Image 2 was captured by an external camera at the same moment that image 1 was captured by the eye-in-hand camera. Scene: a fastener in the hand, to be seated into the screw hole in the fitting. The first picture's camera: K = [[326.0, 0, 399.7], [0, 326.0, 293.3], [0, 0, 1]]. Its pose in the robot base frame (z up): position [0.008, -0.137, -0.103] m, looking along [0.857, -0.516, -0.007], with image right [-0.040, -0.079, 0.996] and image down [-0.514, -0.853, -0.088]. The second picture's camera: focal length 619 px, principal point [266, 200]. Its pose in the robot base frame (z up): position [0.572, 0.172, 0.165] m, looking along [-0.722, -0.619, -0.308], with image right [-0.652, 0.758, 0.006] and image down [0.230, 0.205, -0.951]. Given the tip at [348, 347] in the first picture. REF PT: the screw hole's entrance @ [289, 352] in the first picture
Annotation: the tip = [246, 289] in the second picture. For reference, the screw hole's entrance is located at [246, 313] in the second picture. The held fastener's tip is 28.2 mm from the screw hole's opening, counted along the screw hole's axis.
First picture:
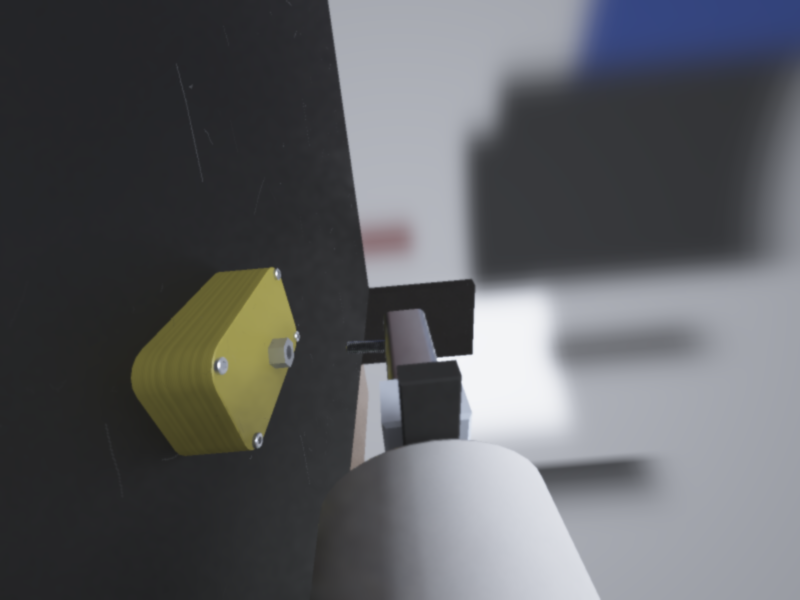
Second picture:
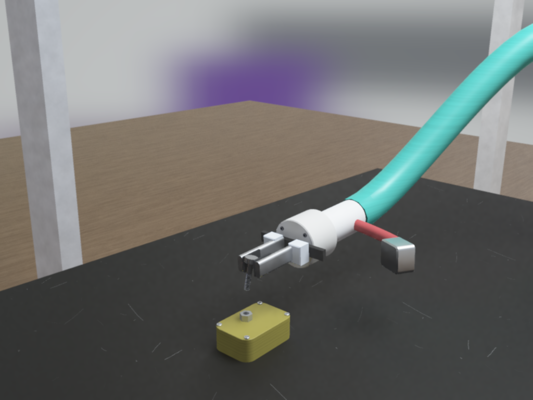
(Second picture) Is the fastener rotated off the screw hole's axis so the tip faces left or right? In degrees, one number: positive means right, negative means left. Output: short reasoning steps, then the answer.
Tip at [246, 289]
30 mm back along its center line: [250, 263]
If it were straight, that would be at [246, 263]
The difference has a component of 4.0 px right
At about 0.94 px/mm, that's 4.0 / 0.94 = 4.3 mm
Its tail end leans asin(4.3 / 30) = 8° that way, so its tip points left
=> -8

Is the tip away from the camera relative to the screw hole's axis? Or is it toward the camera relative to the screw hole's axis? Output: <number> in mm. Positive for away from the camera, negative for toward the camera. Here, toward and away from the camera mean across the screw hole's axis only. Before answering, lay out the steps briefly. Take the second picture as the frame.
The second picture: tip at [246, 289], screw hole at [246, 313]
The first picture: tip at [348, 347], screw hole at [289, 352]
Let g be the gap along the axis, d the offset away from the second picture's camera, and s the offset to the right in the second picture
s ≈ 0.8 mm
In the second picture it looks 25.0 mm out along the axis: 0.88 g + 0.47 d = 25.0
In the first picture it looks 0.3 mm across the axis (down is positive): 0.99 d - 0.14 s = 0.3
Solving: g = 28.2 mm, d = 0.4 mm
=> 0.4

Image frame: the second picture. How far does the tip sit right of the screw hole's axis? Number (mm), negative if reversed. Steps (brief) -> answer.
Tip at [246, 289], screw hole at [246, 313]
Gap along the axis ≈ 28.2 mm
Pushed straight in, it lands at [246, 313]
Its miss has a component of 0.8 px right
Scale that way ≈ 0.92 px/mm
Offset = 0.8 / 0.92 = 0.9 mm
=> 0.9

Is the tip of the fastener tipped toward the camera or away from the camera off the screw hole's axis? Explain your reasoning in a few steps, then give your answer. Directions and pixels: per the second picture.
If it were straight, the fastener would be seen about 64° from end-on
It's seen about 68° from end-on
Its tail end leans 68 - 64 = 4° away from the camera, so its tip points toward the camera
=> toward
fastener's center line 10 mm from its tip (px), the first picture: [368, 346]
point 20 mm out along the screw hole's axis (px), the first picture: [331, 348]
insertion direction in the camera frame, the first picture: [-1.00, 0.09, 0.01]
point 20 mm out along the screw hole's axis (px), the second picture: [246, 296]
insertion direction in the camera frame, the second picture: [-0.01, 0.95, 0.31]
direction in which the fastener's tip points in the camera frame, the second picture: [-0.15, 0.96, 0.24]
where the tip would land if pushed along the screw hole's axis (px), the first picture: [288, 353]
